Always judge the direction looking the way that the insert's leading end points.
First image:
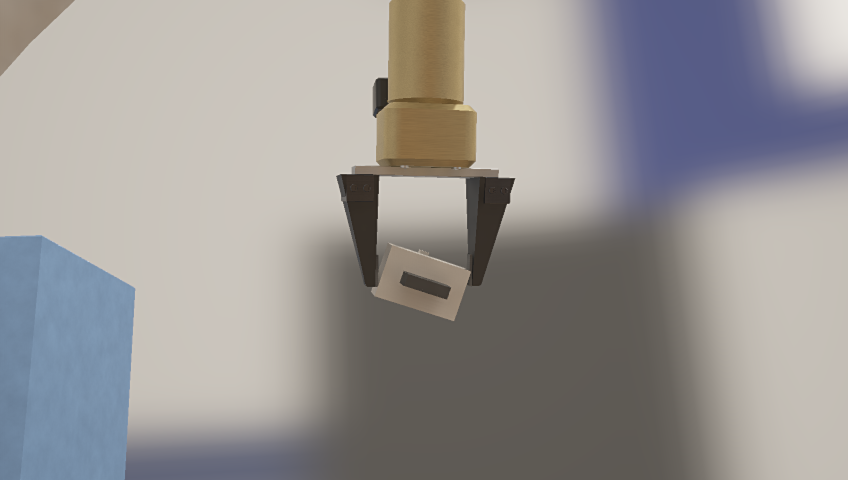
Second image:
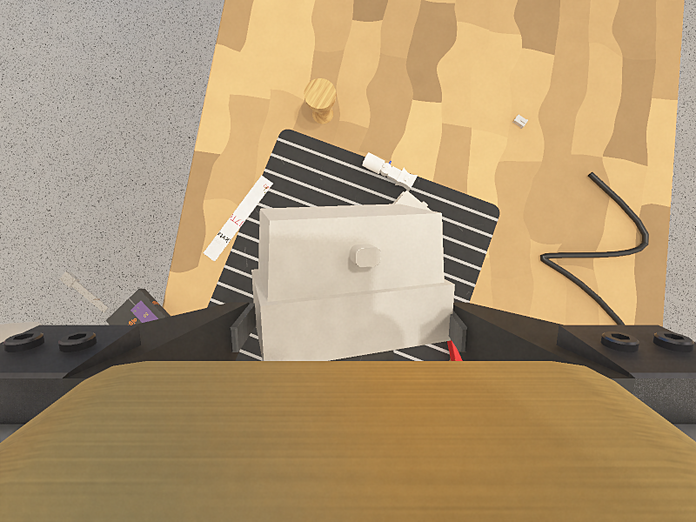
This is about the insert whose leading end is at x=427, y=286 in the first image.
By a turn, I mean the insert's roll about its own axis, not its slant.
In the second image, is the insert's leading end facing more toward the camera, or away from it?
Away

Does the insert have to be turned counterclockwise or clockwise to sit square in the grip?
Clockwise
